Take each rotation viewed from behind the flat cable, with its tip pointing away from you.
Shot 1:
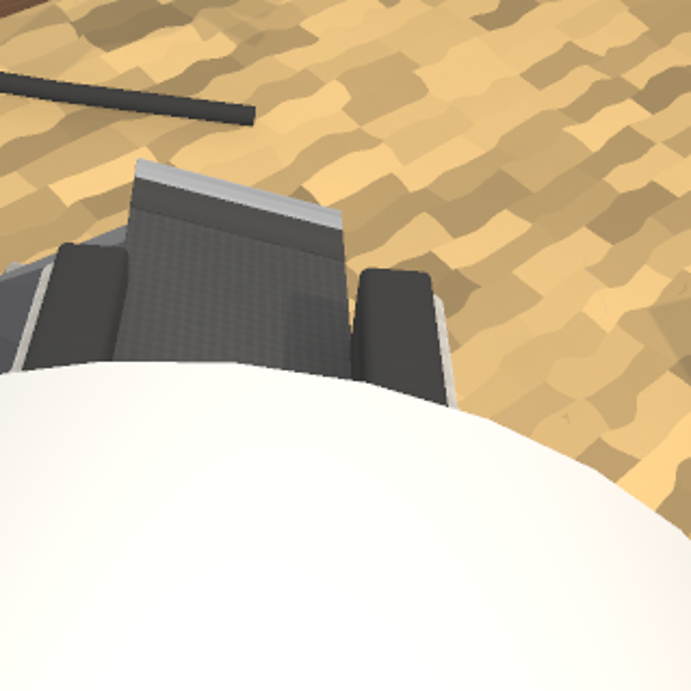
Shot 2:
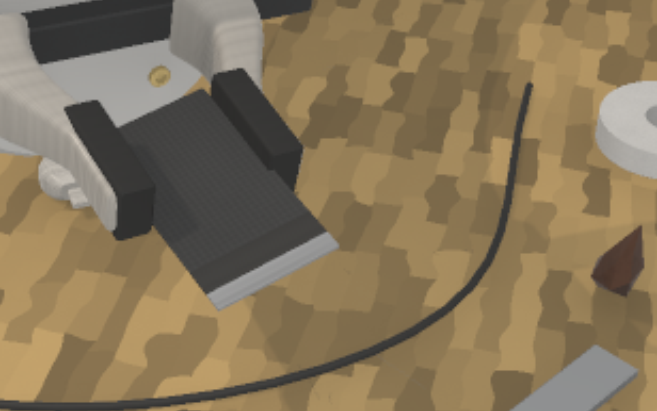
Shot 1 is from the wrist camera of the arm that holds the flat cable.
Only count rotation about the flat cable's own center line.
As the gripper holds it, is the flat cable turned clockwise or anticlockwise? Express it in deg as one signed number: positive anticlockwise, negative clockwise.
-13
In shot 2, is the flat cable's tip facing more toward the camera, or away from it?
toward
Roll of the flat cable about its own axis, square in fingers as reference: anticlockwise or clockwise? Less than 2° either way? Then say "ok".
clockwise
